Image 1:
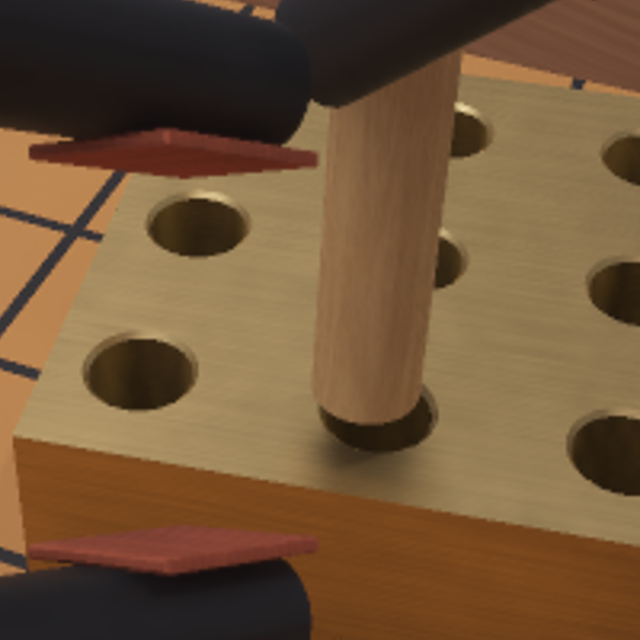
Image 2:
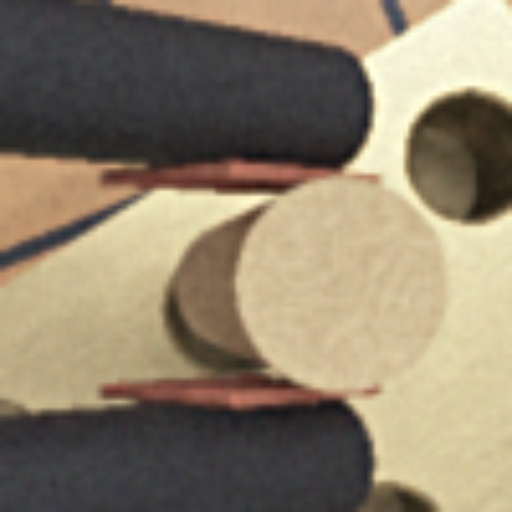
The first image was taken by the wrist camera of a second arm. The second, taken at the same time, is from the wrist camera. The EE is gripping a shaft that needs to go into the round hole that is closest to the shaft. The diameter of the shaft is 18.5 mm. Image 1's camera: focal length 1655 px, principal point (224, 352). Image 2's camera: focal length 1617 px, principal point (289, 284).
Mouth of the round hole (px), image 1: (378, 409)
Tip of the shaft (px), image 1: (365, 387)
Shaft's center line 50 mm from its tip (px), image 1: (389, 140)
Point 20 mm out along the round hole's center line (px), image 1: (386, 324)
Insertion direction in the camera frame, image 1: [0.00, 0.73, 0.68]
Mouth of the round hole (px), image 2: (232, 308)
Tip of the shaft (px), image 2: (239, 284)
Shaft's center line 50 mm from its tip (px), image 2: (281, 284)
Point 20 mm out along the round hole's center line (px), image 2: (243, 305)
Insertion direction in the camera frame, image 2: [-0.11, 0.04, 0.99]
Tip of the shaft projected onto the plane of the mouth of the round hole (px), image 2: (235, 286)
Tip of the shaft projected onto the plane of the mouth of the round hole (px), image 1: (363, 417)
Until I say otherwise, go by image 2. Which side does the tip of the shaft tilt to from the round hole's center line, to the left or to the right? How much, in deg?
Left, 1 degree
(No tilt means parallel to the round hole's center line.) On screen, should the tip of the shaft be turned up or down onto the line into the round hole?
down
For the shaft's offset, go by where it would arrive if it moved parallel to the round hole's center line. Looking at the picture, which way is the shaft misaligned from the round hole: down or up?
Up
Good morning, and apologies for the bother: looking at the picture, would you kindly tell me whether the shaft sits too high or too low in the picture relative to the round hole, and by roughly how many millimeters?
Too high, by 3 mm
